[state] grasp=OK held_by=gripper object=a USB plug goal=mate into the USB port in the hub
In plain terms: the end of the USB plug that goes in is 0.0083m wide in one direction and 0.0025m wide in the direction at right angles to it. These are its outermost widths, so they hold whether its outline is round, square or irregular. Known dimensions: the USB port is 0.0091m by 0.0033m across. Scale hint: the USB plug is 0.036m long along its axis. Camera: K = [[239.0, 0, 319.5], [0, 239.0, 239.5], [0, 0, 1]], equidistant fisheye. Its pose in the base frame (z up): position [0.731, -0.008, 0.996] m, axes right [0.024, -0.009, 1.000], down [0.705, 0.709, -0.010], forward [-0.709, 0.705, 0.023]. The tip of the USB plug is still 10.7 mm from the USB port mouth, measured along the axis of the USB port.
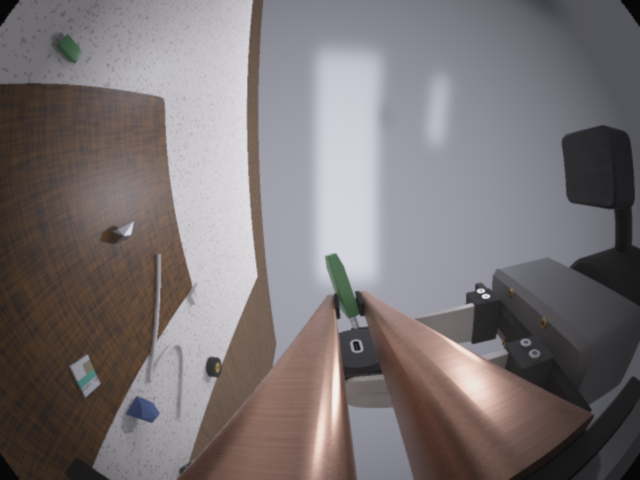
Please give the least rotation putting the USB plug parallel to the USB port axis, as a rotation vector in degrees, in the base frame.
[-11, 7, 9]

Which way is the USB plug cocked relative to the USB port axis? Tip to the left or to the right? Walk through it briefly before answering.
Tip at (355, 325)
30 mm back along its center line: (334, 266)
If it were straight, that would be at (351, 264)
The difference has a component of 17.3 px to the left
At about 2.29 px/mm, that's 17.3 / 2.29 = 7.6 mm
Its back end leans asin(7.6 / 30) = 15° that way, so its tip points to the right
Answer: Right

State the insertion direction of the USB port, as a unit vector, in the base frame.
[0.59, 0.81, 0.09]

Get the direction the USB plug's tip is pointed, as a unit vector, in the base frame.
[0.67, 0.66, 0.32]

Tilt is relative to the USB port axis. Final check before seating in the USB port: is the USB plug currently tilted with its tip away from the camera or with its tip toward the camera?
It is tilted with its tip 7° toward the camera.

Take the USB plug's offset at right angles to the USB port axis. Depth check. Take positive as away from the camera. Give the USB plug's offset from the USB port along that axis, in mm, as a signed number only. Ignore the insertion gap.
+1.4

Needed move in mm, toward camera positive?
1.4 mm
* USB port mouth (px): (356, 345)
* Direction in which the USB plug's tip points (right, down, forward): [0.33, 0.94, 0.00]
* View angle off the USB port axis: 55 degrees
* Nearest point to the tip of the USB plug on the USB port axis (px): (355, 327)
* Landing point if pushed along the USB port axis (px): (356, 344)
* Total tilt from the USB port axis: 16 degrees
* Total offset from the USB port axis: 1.4 mm
